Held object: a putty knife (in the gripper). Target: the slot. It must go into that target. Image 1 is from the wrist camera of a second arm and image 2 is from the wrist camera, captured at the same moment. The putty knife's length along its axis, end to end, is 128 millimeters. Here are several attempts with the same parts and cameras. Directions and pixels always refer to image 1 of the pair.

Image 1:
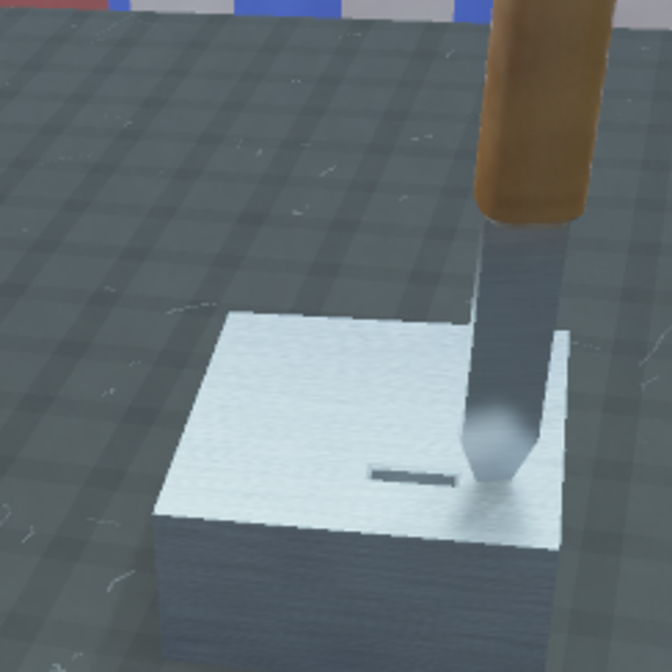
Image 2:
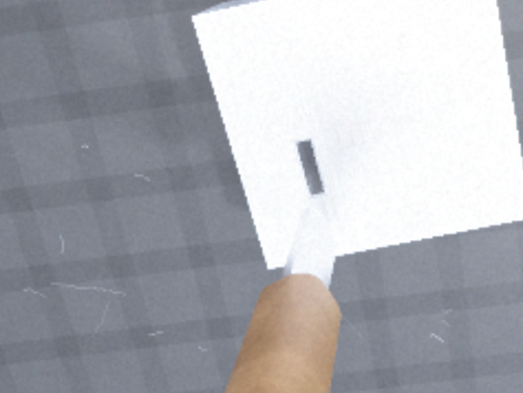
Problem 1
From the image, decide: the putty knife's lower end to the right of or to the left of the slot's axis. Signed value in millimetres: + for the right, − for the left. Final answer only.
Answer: 13
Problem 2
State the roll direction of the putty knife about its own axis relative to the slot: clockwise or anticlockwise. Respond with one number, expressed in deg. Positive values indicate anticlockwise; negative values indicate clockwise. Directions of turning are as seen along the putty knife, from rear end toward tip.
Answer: 16
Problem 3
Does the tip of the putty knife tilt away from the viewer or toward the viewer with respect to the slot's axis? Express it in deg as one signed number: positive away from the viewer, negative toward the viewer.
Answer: 0
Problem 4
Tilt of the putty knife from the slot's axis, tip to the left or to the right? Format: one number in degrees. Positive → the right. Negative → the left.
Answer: -2
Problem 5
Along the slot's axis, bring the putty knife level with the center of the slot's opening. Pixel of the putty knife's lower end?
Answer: (492, 481)
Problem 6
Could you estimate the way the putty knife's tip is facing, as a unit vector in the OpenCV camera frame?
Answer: [0.05, 0.80, 0.60]

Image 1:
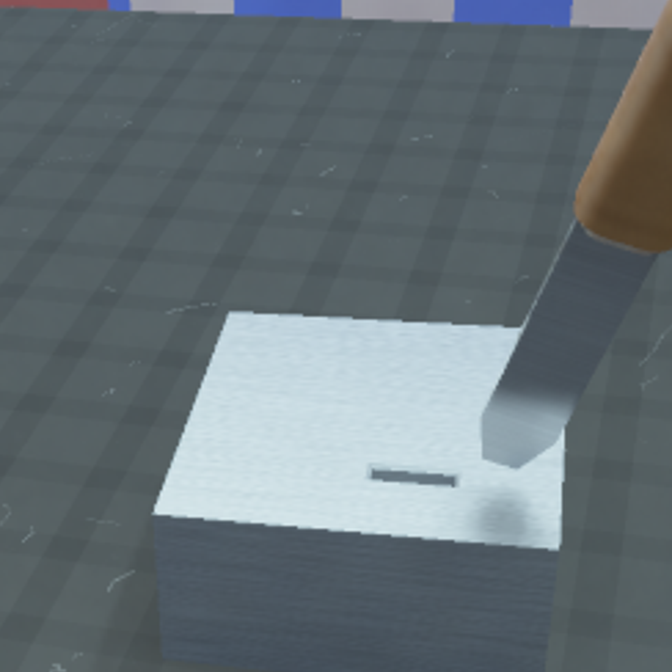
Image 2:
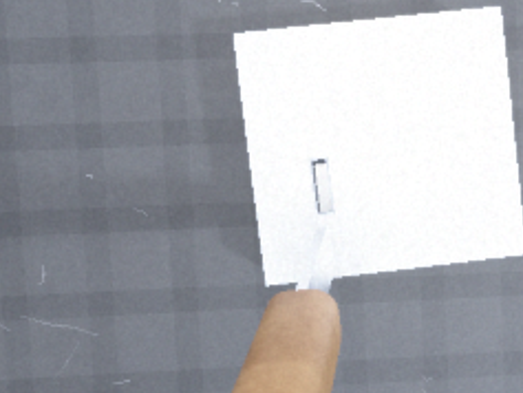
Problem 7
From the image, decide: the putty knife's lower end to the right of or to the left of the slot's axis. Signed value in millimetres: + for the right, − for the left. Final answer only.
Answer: 14
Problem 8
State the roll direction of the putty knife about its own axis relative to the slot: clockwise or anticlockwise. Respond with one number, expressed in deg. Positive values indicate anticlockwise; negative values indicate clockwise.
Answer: -1
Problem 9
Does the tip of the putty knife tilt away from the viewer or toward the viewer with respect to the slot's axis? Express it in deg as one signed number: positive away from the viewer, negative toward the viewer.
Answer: 8
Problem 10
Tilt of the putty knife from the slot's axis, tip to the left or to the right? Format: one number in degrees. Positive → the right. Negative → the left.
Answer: -16
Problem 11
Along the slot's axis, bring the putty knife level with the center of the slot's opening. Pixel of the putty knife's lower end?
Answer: (498, 480)
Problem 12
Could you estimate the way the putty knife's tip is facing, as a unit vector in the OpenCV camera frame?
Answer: [-0.17, 0.67, 0.73]

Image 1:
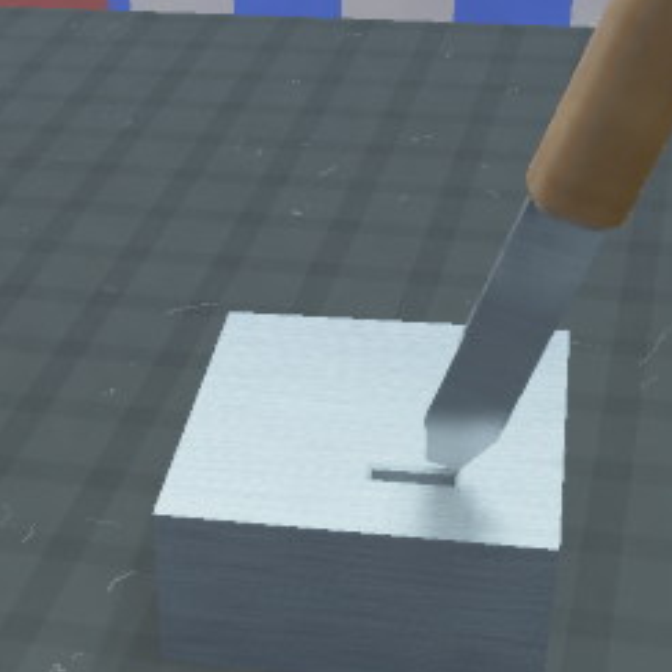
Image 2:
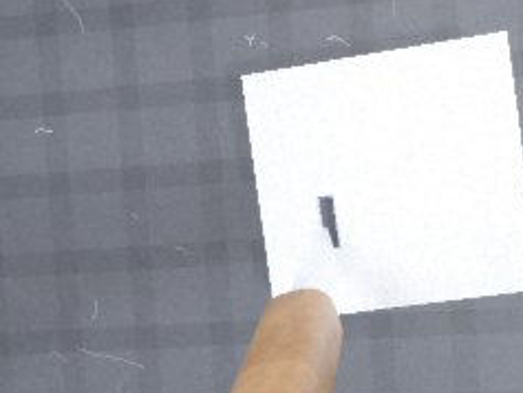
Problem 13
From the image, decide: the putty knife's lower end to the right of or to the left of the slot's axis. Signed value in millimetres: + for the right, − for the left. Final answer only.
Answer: 4
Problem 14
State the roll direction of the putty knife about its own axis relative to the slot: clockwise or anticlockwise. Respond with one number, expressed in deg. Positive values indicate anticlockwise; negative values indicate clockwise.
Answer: 5
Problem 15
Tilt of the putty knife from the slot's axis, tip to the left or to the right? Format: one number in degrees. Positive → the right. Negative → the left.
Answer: -20
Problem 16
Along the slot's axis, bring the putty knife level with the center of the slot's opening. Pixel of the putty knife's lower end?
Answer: (440, 476)
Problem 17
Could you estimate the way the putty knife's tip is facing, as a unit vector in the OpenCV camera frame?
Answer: [-0.27, 0.76, 0.59]
